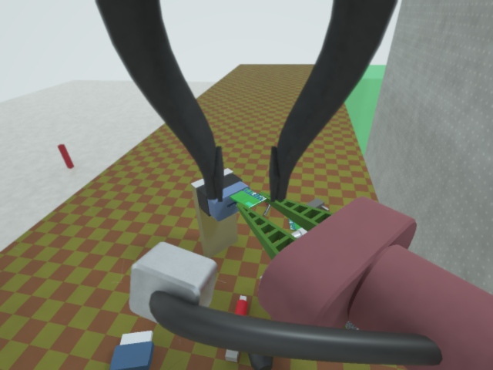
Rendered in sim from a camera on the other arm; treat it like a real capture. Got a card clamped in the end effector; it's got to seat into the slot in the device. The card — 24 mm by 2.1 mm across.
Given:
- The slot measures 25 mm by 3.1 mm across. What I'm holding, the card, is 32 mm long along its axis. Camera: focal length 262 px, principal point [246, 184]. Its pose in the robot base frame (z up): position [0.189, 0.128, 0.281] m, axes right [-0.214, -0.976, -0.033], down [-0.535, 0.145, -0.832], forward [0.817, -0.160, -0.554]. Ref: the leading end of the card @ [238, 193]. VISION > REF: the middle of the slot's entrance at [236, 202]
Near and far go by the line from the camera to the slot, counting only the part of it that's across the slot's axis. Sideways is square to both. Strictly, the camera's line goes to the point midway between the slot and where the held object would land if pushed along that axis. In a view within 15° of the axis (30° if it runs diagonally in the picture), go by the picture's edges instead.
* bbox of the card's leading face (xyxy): [229, 188, 247, 198]
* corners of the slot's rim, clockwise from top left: [227, 205], [244, 196], [245, 198], [227, 207]
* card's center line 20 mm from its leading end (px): [250, 199]
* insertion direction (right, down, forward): [-0.63, -0.41, 0.66]
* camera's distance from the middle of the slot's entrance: 29.5 cm
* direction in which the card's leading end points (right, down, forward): [-0.62, -0.32, 0.72]
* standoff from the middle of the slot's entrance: 3.1 mm
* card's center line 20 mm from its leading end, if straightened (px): [250, 201]
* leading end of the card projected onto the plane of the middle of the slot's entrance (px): [236, 191]
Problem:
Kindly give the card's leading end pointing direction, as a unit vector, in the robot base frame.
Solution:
[0.89, 0.45, -0.11]
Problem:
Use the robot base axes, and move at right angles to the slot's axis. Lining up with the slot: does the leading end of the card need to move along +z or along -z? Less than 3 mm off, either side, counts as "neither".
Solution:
-z
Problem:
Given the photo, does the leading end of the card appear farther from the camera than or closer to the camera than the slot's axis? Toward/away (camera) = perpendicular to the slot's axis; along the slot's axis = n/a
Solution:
closer
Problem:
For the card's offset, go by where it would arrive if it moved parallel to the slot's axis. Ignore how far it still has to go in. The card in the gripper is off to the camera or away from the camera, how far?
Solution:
To the camera, 9.6 mm.
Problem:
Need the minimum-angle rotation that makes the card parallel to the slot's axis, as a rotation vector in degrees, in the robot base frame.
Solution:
[3, -6, 0]
